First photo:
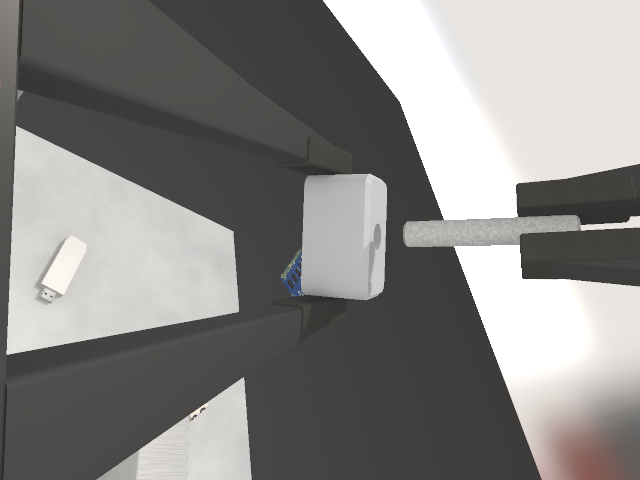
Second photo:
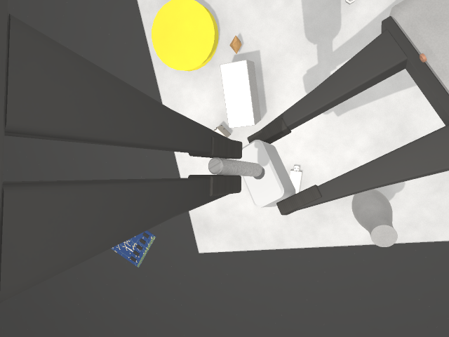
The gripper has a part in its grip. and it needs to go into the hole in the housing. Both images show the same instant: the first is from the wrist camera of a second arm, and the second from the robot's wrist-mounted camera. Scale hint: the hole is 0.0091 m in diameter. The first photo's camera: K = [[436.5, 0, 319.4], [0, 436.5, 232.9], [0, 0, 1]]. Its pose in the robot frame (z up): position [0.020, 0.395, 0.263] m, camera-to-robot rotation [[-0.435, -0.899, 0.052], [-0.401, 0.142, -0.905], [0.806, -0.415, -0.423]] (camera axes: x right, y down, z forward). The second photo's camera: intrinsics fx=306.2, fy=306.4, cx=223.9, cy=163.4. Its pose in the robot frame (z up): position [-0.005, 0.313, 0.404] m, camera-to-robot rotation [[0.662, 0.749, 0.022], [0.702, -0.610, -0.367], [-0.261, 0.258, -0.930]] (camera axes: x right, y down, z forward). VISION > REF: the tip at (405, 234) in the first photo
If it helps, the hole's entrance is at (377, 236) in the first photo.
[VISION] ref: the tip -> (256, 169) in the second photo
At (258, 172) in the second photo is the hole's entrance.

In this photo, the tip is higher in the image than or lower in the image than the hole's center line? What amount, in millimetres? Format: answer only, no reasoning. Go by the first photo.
1.0 mm higher
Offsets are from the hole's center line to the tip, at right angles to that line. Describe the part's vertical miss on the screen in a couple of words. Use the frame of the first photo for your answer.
Too far up
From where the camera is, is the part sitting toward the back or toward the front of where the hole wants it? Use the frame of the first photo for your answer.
front
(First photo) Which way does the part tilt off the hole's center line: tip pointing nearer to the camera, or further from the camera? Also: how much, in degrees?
0.8° further
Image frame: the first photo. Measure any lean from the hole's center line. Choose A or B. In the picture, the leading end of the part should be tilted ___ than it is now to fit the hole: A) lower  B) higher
B
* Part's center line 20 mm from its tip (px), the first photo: (469, 232)
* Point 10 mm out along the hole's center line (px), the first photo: (406, 237)
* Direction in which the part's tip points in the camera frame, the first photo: [-0.91, 0.03, 0.41]
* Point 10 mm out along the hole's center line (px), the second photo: (251, 171)
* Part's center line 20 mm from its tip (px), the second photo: (241, 168)
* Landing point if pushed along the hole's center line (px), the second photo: (263, 171)
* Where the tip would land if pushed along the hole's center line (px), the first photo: (374, 233)
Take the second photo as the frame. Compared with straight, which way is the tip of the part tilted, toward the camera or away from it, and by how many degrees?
Away from the camera, 2.6°
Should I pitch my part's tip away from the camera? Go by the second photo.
No.
